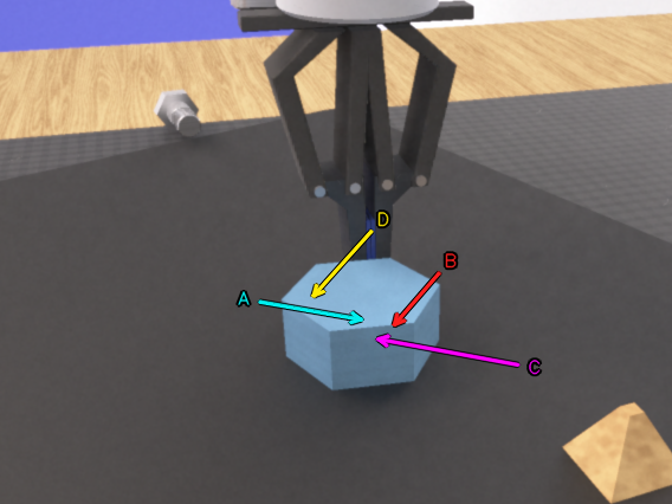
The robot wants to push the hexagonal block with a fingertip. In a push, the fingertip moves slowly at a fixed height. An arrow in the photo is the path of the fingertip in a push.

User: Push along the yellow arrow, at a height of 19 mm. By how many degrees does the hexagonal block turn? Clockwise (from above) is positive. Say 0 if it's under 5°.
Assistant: -27
